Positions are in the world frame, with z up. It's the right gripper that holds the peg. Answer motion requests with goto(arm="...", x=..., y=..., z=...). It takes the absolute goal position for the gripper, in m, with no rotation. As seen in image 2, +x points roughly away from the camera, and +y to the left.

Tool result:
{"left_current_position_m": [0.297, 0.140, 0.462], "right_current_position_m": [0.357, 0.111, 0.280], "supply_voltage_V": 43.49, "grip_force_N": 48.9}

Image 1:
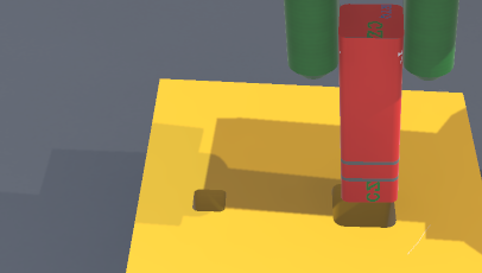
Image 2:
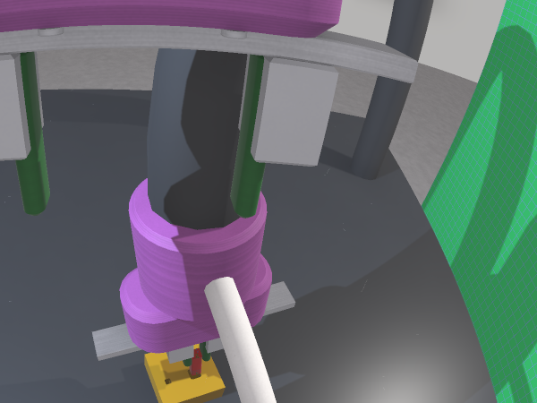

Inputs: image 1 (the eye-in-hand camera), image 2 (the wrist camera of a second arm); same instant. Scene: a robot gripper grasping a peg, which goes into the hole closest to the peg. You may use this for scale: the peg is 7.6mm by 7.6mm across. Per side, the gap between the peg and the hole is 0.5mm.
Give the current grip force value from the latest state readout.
48.9 N
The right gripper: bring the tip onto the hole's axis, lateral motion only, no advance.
goto(arm="right", x=0.356, y=0.111, z=0.280)
